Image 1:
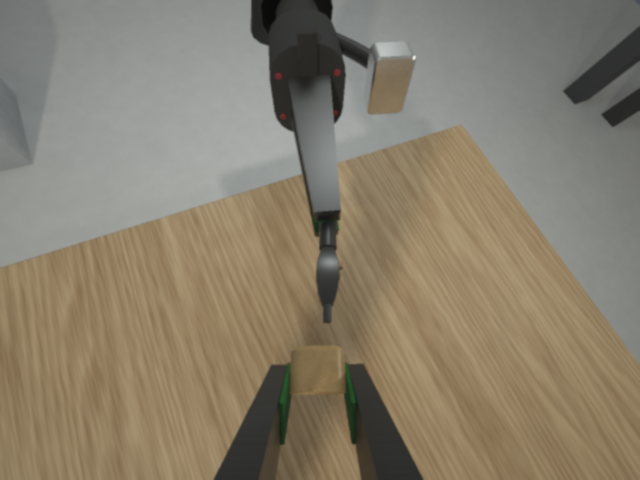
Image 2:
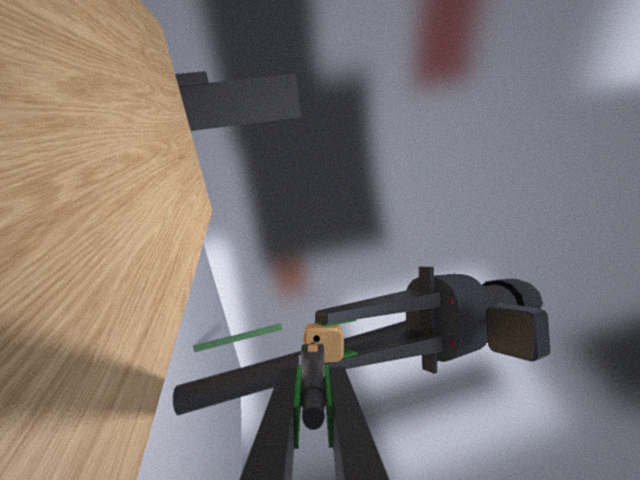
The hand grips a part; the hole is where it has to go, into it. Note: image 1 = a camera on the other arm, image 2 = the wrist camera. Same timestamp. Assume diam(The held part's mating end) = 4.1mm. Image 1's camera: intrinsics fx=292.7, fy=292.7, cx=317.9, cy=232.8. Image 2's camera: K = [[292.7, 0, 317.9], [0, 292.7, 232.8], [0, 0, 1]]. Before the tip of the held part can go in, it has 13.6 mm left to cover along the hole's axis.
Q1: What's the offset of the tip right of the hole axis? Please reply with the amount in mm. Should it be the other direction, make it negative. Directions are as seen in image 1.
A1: 0

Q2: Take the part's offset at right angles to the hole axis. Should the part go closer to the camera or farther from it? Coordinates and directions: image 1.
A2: Closer

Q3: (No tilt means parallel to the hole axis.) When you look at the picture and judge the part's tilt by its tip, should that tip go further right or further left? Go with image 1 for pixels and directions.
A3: The tip should go further right.

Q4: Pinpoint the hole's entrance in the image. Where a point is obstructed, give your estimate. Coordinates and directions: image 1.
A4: [327, 352]

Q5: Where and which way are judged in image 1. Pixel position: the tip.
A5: [327, 322]

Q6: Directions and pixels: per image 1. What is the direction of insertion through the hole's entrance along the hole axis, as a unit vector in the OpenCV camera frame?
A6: [0.01, 0.86, -0.51]

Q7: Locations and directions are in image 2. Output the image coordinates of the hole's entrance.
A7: [316, 338]

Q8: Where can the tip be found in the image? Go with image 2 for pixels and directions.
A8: [312, 345]

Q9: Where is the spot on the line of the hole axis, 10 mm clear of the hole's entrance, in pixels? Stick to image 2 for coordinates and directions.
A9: [316, 343]

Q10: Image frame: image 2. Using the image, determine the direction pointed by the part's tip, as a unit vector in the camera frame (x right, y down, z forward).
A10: [-0.02, 0.10, 0.99]

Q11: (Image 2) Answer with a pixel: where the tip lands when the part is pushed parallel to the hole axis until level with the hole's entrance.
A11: [312, 338]

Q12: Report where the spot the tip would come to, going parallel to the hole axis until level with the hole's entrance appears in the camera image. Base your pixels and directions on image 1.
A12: [327, 353]
